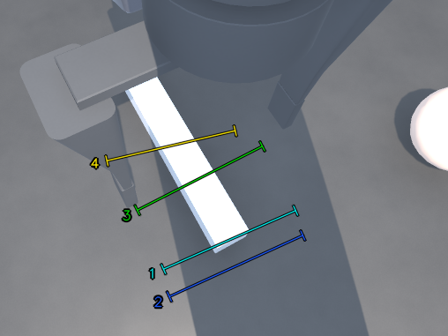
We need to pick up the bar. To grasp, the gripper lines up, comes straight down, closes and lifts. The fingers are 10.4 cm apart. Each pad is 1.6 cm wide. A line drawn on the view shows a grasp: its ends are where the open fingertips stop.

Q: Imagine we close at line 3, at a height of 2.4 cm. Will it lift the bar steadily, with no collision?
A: No
